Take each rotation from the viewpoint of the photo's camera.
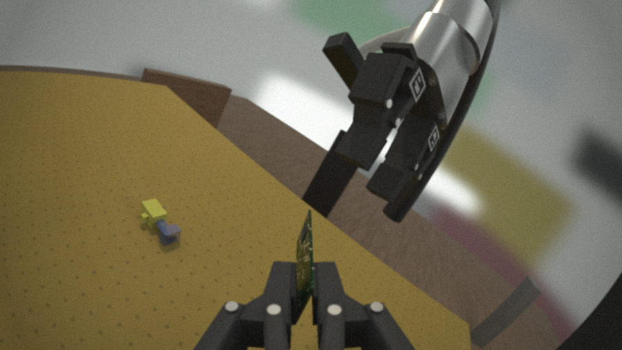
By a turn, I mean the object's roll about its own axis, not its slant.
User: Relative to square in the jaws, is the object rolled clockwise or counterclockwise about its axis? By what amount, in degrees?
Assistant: 17 degrees clockwise

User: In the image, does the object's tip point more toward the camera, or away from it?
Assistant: away

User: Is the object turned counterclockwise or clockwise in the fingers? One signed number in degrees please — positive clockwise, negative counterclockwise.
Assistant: +17
